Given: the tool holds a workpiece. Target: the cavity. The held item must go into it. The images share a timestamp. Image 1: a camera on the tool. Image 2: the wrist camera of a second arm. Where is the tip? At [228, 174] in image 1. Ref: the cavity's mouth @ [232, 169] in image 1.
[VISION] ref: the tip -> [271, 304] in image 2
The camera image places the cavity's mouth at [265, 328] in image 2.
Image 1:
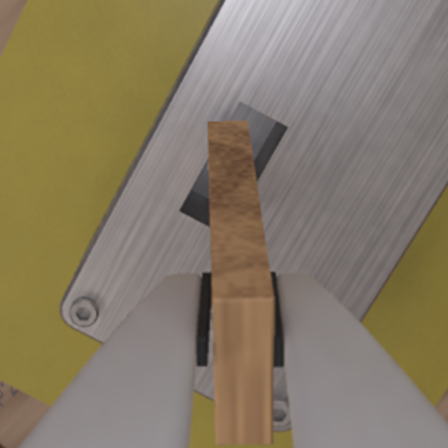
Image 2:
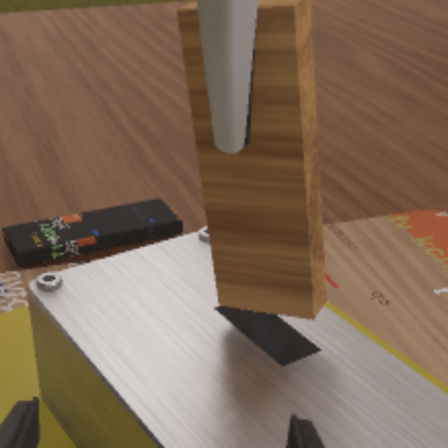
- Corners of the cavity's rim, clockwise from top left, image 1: [239, 101], [288, 127], [226, 236], [178, 211]
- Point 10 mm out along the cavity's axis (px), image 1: [232, 182]
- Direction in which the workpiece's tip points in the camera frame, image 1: [0.02, -0.37, 0.93]
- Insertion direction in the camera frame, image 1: [0.06, -0.22, 0.97]
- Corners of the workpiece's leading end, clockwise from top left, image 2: [233, 289], [326, 302], [314, 321], [218, 306]
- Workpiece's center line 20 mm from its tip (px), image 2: [264, 224]
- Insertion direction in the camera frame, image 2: [-0.01, 0.82, 0.57]
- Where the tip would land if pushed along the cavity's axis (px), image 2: [269, 327]
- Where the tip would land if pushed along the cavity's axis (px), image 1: [228, 166]

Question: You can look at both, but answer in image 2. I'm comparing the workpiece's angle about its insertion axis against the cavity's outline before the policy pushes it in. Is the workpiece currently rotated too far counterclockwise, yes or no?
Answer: Yes.

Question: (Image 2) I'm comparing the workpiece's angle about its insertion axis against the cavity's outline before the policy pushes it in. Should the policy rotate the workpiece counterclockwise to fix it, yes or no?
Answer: No.

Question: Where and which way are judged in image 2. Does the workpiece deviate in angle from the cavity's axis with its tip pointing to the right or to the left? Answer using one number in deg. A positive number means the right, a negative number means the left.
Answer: 9

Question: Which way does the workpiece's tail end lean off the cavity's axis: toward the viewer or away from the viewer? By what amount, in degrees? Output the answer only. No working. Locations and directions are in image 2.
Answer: Away, 1°

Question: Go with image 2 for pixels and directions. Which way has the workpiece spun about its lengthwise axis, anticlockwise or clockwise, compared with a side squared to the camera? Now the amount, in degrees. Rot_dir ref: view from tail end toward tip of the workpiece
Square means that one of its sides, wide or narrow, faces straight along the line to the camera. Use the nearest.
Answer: Clockwise, 26°

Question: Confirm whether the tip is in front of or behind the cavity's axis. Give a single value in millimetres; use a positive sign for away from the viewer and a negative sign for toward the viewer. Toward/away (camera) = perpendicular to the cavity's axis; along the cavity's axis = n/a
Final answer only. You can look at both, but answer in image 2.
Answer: 0.6

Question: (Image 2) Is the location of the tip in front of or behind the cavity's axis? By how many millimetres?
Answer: Behind, 0.6 mm

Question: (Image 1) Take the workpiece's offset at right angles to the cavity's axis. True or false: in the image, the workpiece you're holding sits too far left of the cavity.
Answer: True
